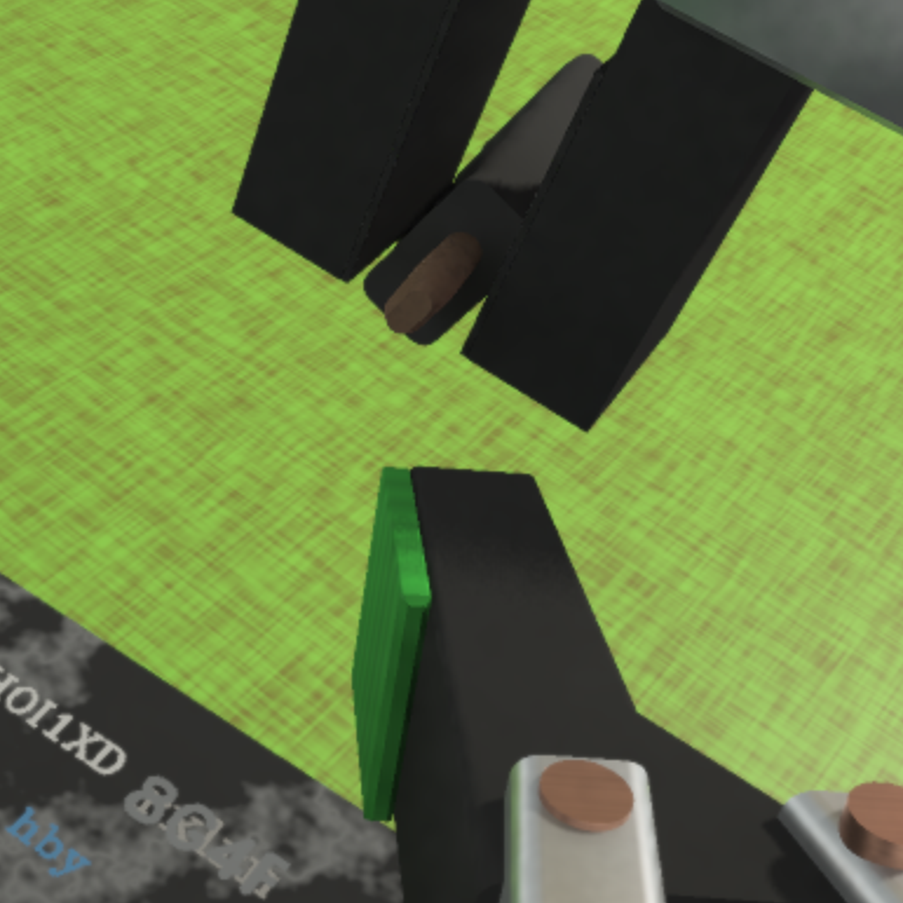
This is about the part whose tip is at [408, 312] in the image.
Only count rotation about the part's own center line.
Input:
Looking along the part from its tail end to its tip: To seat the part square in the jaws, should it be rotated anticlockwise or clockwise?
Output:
Clockwise
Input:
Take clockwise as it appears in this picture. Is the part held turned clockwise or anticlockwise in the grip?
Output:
Clockwise
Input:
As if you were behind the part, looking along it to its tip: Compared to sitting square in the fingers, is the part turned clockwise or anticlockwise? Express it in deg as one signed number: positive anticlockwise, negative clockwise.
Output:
19
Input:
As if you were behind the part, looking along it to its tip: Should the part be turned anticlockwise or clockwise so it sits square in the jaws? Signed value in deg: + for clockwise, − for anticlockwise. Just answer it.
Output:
19
